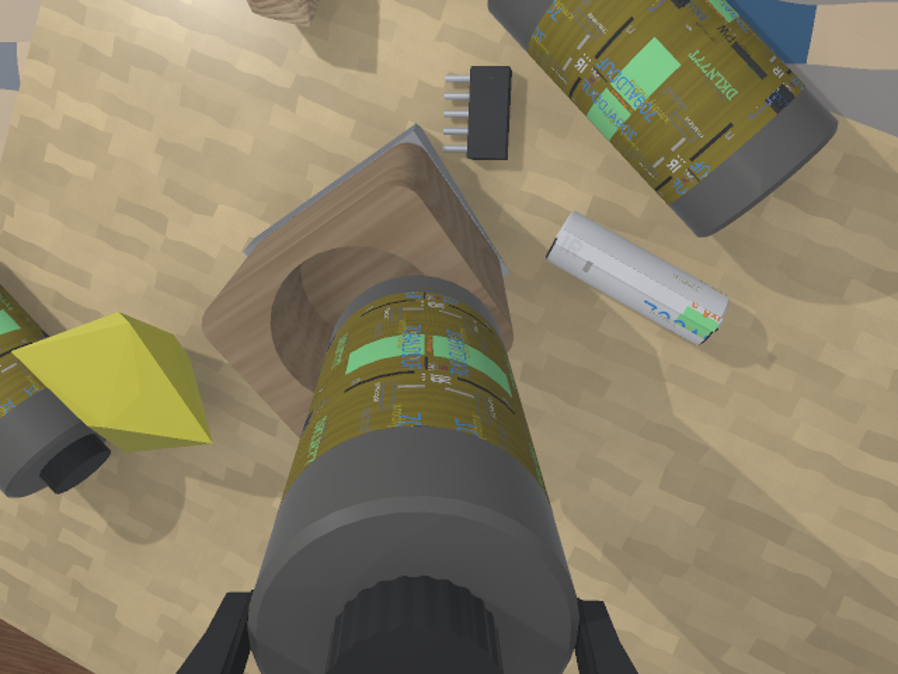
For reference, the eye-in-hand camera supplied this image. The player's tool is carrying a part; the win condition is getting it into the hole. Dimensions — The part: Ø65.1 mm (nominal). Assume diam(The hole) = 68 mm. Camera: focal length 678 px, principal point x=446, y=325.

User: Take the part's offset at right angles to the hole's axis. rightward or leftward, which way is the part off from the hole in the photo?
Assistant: rightward

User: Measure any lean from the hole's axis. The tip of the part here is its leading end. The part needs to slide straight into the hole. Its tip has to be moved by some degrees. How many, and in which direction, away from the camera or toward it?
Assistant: 4.0 degrees, toward the camera.

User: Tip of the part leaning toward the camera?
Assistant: No

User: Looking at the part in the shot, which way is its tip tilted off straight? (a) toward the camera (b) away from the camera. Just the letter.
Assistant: b

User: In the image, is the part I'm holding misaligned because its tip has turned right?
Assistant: No

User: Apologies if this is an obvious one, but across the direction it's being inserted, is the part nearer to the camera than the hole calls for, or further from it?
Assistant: further

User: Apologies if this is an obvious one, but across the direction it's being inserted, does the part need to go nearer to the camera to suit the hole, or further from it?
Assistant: nearer
